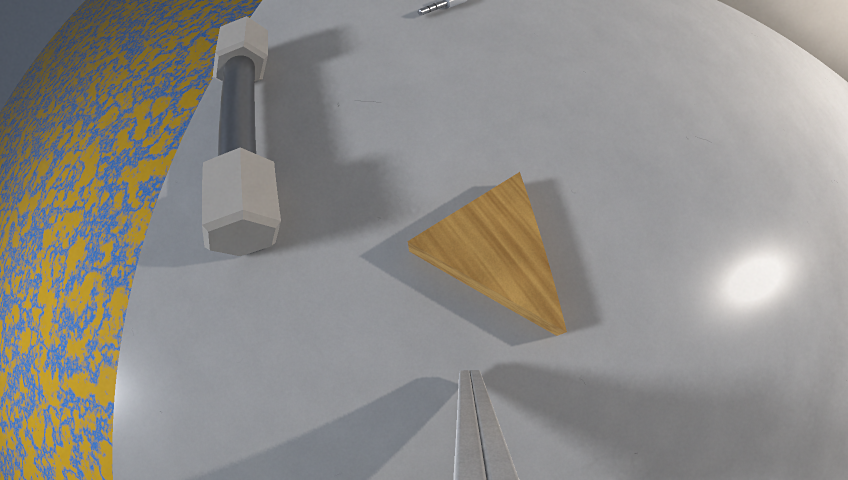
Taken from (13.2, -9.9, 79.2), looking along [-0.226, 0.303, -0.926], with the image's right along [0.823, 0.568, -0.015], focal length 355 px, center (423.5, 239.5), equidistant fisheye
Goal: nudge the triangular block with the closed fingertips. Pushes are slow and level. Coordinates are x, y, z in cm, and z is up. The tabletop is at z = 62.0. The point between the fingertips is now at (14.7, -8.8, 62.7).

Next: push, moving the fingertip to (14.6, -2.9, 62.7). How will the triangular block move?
It slides, and turns counterclockwise by about 25° (seen from above).

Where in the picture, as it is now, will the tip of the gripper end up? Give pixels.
(531, 273)

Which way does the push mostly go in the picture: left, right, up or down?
up

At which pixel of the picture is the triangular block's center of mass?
(497, 249)

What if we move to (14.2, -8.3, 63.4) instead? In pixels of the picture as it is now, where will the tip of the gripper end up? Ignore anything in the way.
(467, 360)
